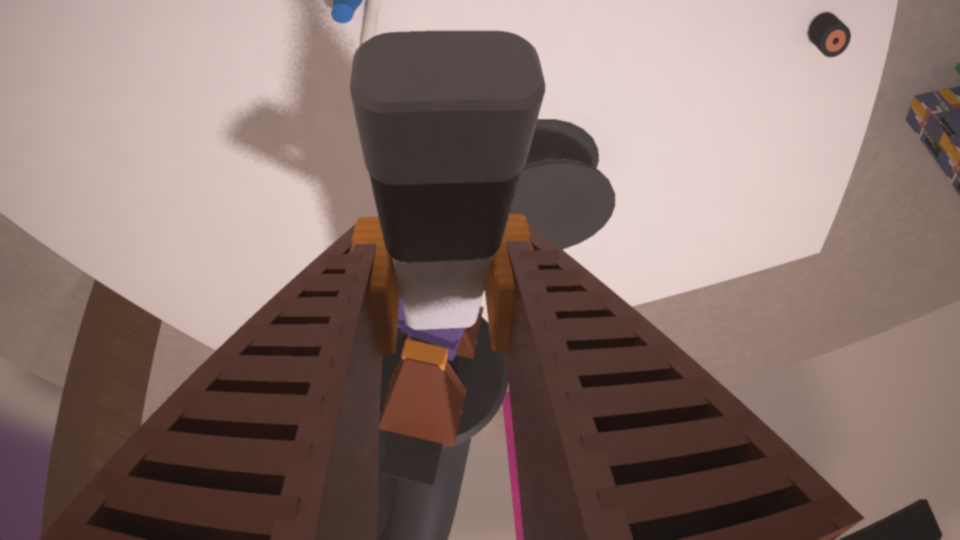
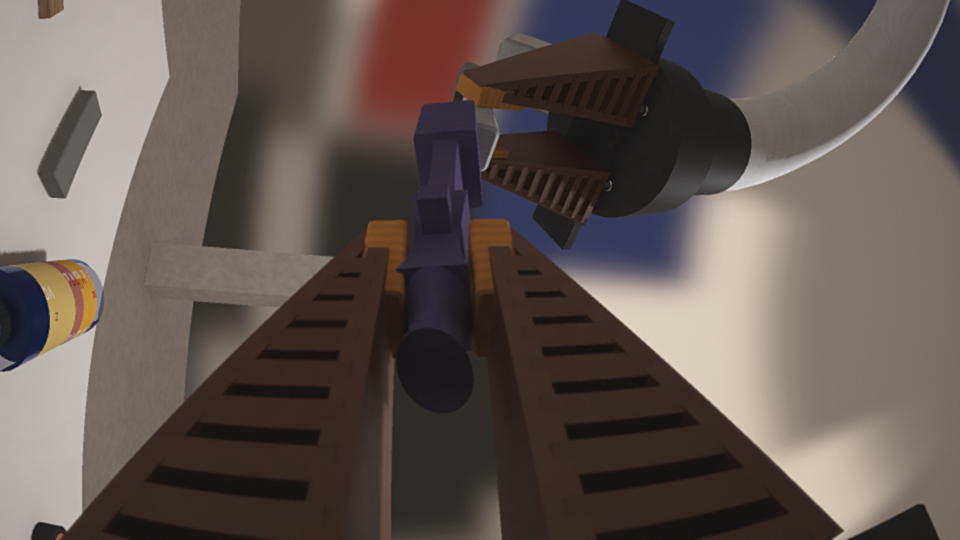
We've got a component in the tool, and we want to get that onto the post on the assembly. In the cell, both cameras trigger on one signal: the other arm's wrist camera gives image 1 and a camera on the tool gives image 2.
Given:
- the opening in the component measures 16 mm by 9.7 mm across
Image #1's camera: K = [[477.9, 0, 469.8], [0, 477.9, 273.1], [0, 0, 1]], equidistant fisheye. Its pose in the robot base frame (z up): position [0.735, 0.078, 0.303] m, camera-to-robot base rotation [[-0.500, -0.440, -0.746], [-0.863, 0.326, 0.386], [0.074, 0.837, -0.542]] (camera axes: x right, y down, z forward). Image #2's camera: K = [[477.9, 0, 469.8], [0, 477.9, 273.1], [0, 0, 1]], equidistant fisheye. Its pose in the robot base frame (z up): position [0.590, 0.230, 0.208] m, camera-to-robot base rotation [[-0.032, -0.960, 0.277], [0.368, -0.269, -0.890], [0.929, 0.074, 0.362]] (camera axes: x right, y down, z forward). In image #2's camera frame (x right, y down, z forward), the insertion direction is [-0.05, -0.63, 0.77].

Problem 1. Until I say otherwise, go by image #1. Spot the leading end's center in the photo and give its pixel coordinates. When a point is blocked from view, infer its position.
(430,273)

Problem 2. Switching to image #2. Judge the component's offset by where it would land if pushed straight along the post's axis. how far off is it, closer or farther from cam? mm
closer, 5.0 mm

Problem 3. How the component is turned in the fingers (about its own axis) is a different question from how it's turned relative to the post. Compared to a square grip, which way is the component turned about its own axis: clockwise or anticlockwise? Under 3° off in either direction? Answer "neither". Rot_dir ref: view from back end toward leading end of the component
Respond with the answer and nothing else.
anticlockwise

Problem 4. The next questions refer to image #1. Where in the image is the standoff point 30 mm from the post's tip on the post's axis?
(440,344)

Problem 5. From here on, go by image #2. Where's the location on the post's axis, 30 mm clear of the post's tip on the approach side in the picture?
(487,204)

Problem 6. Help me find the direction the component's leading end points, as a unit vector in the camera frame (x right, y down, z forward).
[0.00, -0.62, 0.78]

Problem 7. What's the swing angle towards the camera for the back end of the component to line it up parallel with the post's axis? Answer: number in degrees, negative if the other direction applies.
-1

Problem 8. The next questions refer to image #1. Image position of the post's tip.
(440,310)

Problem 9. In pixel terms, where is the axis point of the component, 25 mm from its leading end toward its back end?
(431,305)

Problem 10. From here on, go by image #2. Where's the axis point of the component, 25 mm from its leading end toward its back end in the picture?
(448,177)

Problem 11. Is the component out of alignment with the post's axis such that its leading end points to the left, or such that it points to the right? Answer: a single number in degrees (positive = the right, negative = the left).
+2

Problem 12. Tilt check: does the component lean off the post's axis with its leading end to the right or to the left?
right

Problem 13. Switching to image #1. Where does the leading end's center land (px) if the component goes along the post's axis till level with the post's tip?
(430,272)

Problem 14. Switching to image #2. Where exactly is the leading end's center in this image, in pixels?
(451,136)

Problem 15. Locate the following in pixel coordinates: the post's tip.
(479,149)

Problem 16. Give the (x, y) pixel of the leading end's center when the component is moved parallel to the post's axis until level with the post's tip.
(451,135)

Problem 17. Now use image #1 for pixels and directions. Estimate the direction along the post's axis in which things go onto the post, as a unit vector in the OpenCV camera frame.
[0.06, -0.38, -0.92]

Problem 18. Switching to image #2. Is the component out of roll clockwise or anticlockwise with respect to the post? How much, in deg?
22° anticlockwise

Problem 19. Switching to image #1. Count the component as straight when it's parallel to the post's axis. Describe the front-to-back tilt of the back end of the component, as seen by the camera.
Leaning away from the camera

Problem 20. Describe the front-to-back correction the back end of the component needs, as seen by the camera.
Leaning toward the camera

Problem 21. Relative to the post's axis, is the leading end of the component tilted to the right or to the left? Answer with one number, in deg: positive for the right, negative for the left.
0
